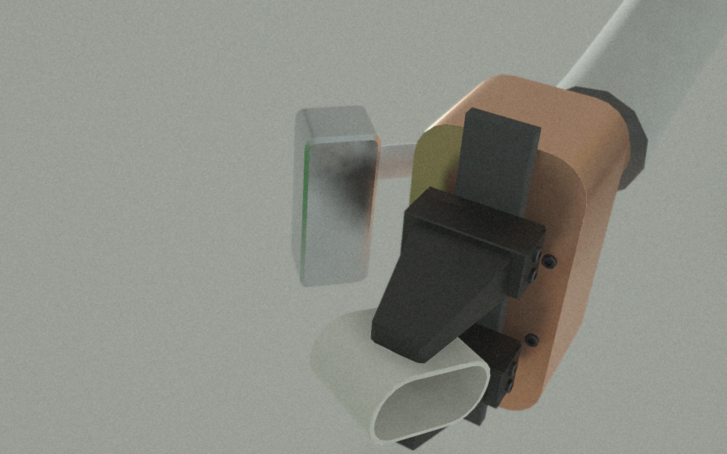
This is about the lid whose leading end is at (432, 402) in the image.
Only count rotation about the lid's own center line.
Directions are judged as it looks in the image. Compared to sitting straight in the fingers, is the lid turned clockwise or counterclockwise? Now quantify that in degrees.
clockwise, 14°

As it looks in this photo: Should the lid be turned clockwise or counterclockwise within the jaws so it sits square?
counterclockwise

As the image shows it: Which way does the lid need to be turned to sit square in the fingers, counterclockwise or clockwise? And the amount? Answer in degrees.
counterclockwise, 14°
